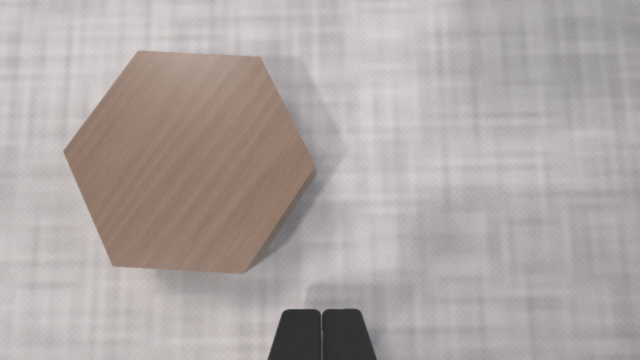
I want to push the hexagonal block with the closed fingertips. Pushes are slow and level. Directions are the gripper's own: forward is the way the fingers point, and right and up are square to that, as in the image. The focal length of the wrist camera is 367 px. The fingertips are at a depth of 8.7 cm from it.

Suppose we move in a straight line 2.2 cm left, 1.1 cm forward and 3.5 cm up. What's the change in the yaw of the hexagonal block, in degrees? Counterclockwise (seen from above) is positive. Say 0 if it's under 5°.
0
